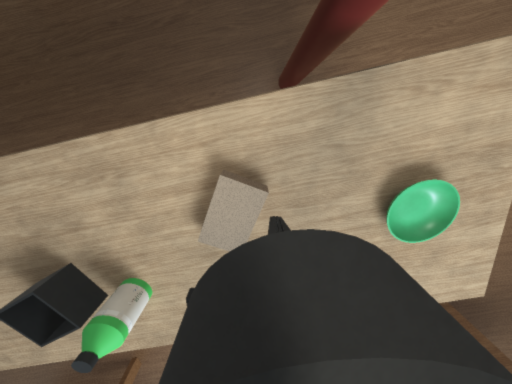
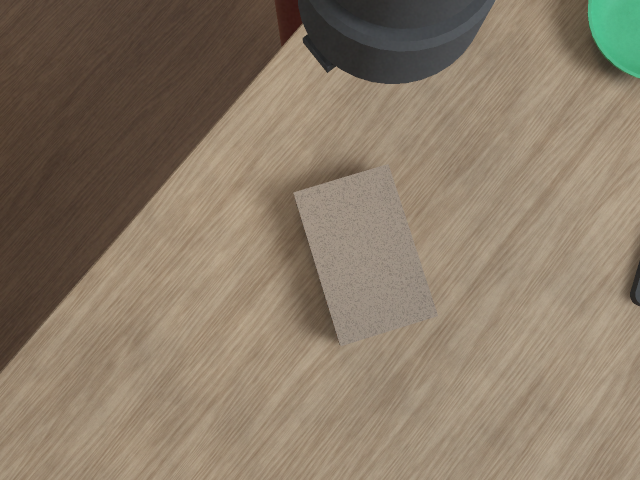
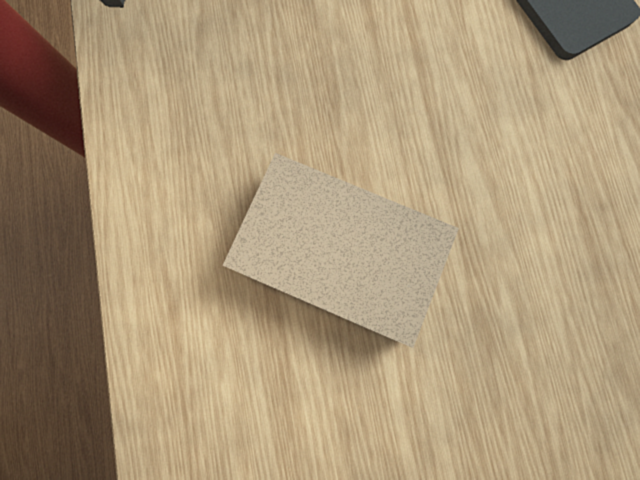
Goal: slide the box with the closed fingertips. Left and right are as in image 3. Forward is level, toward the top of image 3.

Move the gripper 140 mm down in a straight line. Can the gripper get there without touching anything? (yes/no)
yes
